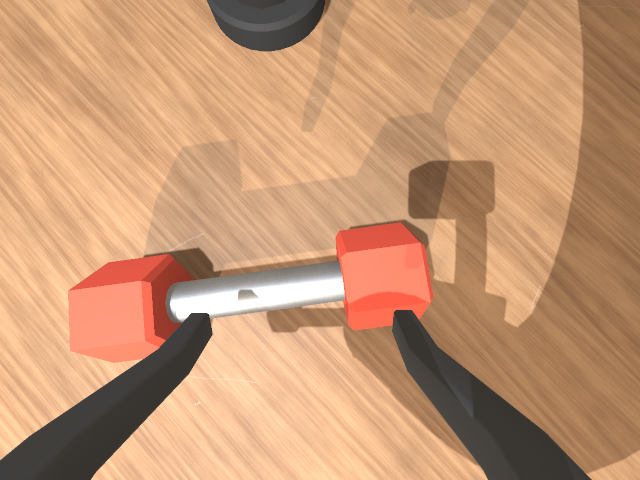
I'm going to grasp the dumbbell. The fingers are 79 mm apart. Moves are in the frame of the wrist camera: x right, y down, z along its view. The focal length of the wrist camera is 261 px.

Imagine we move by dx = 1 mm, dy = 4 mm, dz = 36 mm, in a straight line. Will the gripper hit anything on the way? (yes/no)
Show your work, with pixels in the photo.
Path of the gripper's tip: (301, 323) to (307, 309)
Height above the table: 69 mm to 32 mm
After 19 mm, a finger hits the dumbbell at (383, 308).
Answer: yes

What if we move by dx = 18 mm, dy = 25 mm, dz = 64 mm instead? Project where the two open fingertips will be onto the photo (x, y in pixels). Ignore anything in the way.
(276, 330) and (392, 329)

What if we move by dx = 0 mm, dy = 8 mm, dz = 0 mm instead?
(211, 341) and (392, 339)

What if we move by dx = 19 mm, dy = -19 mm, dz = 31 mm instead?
(267, 272) and (411, 270)
